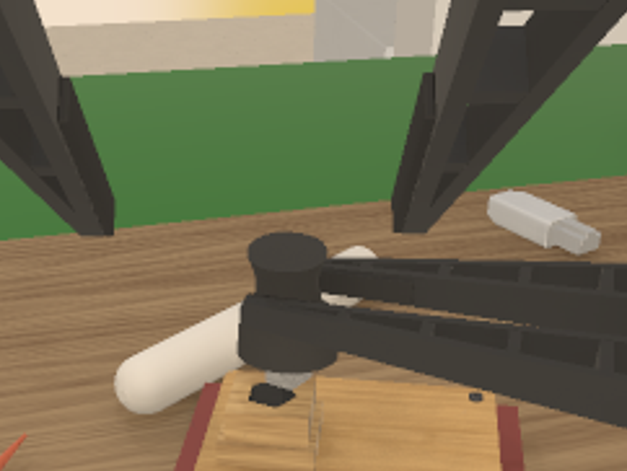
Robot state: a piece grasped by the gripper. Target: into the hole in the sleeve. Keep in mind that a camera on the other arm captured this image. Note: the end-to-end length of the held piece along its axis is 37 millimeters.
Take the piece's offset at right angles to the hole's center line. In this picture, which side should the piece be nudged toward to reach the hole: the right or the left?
It should be nudged toward the left.

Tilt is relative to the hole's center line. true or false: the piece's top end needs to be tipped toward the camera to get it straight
false

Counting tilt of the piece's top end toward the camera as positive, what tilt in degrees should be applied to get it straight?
-7°

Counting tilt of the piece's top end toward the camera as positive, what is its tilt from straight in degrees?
7°
